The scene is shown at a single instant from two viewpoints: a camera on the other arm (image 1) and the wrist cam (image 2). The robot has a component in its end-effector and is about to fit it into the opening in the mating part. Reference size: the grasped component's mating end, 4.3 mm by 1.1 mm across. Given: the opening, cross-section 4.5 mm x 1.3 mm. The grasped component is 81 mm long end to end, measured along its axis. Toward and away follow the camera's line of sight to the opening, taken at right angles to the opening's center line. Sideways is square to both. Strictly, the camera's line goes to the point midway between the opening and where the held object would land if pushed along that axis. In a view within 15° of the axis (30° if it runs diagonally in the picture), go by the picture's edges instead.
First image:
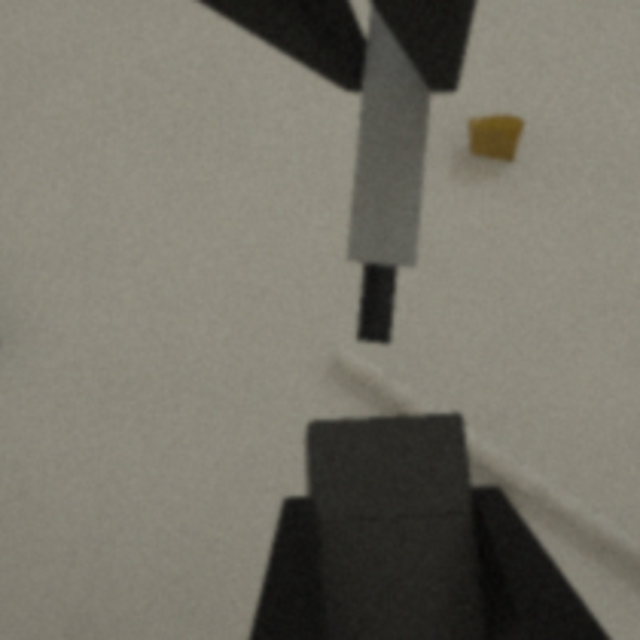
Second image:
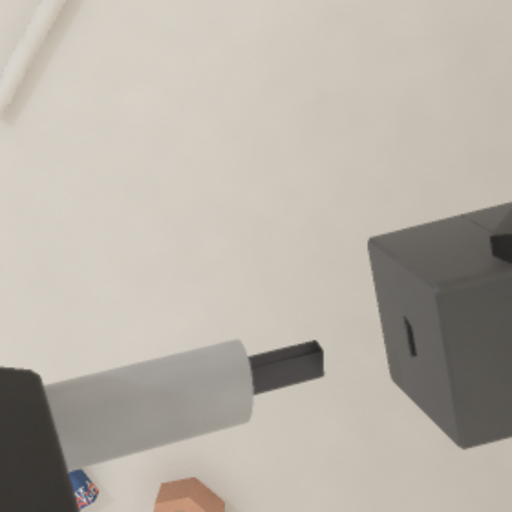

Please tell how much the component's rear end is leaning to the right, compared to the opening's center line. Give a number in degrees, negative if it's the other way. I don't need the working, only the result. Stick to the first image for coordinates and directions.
10

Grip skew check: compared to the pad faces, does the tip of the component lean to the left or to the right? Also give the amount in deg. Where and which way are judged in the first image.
0°

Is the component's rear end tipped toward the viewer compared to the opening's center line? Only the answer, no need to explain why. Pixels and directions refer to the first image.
Yes
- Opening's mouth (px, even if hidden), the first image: (380, 425)
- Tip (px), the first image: (373, 342)
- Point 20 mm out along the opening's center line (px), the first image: (366, 259)
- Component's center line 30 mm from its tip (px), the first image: (395, 100)
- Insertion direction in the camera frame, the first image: [0.06, 0.89, -0.45]
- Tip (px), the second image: (320, 361)
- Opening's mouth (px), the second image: (410, 338)
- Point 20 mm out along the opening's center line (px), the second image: (223, 386)
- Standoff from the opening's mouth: 10 mm
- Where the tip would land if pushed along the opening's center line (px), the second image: (410, 338)
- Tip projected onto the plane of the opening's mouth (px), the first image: (380, 425)
